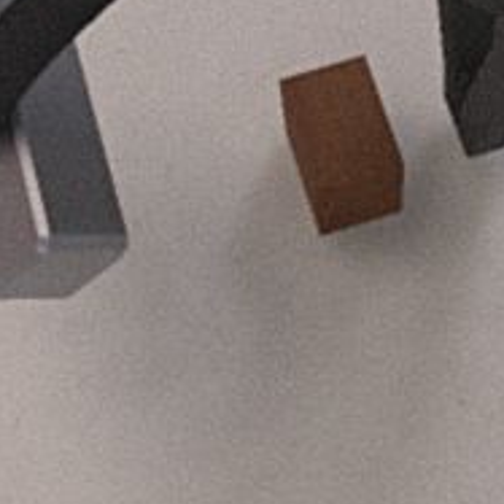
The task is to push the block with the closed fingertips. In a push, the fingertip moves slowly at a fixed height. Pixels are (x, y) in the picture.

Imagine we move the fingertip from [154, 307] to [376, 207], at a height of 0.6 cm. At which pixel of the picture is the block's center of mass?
[341, 147]

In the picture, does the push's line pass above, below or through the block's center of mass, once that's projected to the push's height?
Below it

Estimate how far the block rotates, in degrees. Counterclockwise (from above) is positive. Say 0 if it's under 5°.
26
